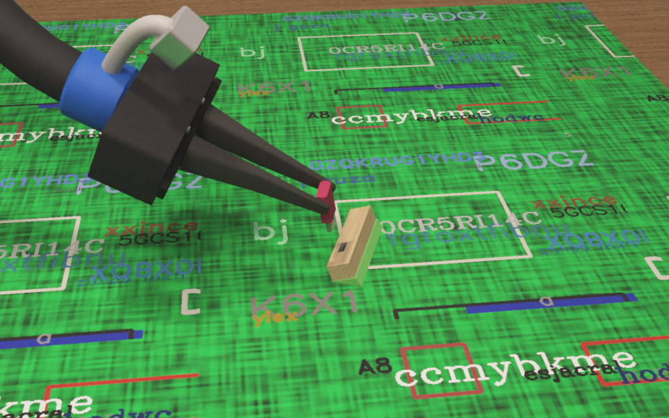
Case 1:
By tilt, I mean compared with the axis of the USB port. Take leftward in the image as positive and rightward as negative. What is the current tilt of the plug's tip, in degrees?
9°
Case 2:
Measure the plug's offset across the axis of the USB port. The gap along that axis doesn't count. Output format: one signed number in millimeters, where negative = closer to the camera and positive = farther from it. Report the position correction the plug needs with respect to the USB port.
2.5
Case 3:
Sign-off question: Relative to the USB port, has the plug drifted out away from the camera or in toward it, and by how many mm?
In toward the camera, 2.5 mm
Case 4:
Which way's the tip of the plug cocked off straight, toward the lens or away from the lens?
Away
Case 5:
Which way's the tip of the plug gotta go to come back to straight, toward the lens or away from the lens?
Toward
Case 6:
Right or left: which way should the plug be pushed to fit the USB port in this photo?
It should be pushed to the right.
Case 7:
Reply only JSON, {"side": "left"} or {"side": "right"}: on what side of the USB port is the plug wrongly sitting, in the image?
{"side": "left"}
